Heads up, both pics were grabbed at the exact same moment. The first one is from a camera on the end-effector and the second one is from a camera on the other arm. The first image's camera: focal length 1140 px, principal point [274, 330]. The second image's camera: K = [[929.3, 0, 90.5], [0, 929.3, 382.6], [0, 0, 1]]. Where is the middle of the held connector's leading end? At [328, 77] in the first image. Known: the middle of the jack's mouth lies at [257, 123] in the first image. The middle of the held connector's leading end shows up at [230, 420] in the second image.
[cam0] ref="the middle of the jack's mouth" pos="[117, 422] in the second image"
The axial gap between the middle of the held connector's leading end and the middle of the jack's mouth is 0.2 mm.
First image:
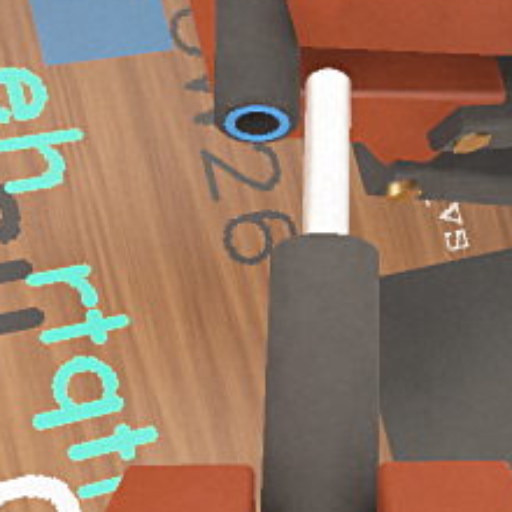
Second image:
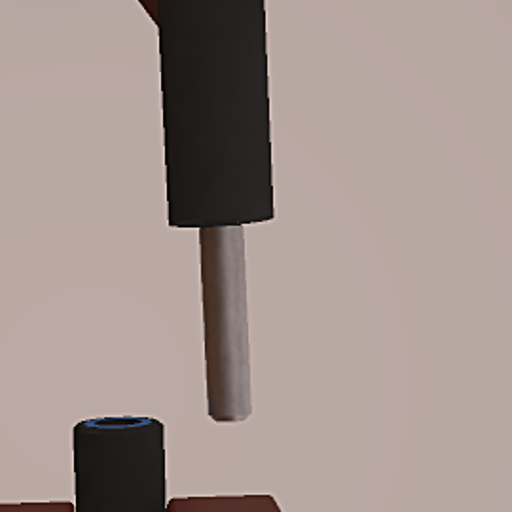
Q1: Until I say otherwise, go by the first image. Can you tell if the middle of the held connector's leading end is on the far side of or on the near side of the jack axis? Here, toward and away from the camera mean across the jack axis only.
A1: Near side

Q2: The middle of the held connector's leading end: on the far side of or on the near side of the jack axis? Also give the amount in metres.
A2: 0.0080 m to the near side

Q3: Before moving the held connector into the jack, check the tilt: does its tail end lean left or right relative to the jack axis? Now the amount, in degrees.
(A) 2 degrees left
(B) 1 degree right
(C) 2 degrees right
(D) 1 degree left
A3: A

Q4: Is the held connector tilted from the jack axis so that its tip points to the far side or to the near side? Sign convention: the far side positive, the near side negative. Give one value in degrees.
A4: 0

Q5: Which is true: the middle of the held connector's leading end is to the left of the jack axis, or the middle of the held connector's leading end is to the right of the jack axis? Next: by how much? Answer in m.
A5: 0.0068 m right
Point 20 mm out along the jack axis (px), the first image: [256, 312]
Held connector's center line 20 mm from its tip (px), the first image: [324, 277]
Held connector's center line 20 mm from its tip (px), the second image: [219, 199]
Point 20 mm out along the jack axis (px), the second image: [109, 207]
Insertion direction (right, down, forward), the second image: [0.04, 0.99, 0.11]
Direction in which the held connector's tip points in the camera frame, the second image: [0.06, 1.00, 0.07]
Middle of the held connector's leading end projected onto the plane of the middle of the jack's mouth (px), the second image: [230, 422]
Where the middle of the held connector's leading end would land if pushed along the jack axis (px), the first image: [328, 75]
